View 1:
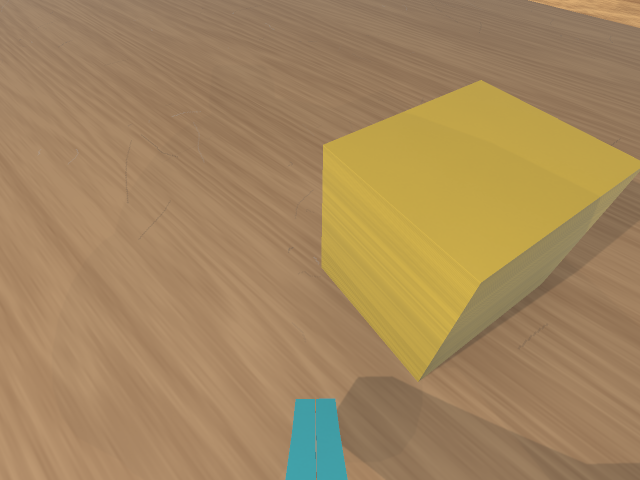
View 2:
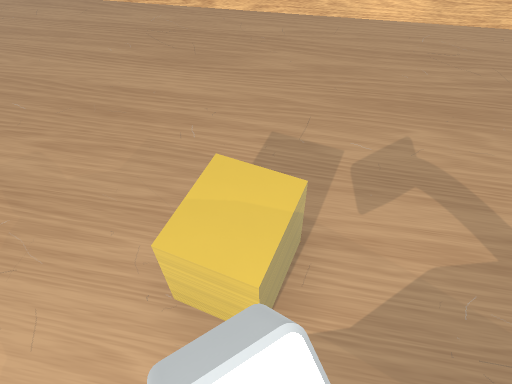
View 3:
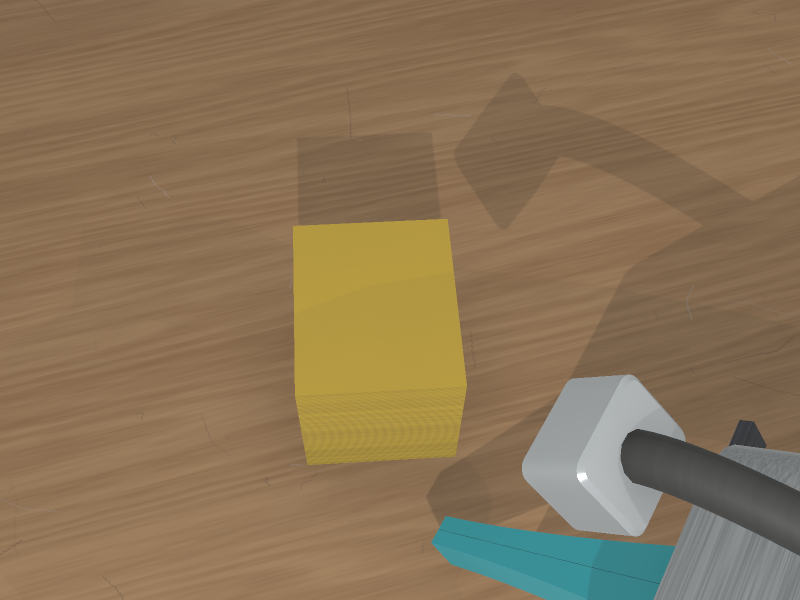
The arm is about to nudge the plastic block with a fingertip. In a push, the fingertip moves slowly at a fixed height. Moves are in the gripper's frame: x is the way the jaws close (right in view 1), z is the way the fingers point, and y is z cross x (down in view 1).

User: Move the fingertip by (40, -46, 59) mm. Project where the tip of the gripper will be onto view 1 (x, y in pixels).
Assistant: (402, 234)

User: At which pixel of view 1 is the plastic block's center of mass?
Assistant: (450, 226)

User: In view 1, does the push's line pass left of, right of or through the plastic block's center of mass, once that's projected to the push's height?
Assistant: Left of it

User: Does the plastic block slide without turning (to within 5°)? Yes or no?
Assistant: No
